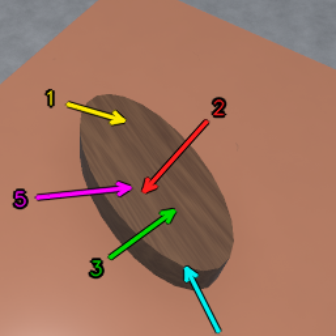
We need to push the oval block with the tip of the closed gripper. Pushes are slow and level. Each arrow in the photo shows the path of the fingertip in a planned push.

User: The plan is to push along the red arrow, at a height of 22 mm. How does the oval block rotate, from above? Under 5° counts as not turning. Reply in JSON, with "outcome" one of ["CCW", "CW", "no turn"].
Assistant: {"outcome": "no turn"}
